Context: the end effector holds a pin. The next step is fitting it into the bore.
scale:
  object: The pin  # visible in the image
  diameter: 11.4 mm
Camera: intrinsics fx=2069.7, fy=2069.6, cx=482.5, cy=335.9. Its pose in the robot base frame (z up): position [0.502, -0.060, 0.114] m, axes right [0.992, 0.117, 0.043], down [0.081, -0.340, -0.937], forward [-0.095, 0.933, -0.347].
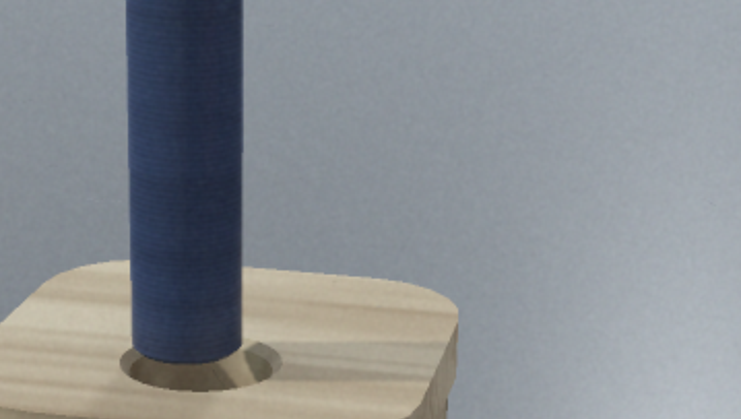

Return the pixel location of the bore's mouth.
(201, 361)

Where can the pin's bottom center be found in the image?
(187, 346)

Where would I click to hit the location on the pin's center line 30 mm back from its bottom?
(185, 62)

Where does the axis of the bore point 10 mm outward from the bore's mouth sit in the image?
(200, 270)

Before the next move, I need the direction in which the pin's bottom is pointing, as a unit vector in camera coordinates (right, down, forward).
[-0.04, 0.94, 0.35]

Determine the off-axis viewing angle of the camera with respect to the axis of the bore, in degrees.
69°

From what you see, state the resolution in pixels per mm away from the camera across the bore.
3.5

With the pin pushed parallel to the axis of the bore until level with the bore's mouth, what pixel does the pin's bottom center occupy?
(187, 360)

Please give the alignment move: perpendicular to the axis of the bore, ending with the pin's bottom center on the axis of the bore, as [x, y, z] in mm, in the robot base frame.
[1.4, 0.1, 0.0]

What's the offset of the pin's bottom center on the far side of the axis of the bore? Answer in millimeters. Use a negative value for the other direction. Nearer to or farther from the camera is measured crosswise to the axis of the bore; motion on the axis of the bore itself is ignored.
0.3

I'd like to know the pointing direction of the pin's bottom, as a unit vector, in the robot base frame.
[0.00, 0.00, -1.00]

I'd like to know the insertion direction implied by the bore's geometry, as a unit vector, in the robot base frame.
[0.00, 0.00, -1.00]

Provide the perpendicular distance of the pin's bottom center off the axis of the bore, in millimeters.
1.4 mm
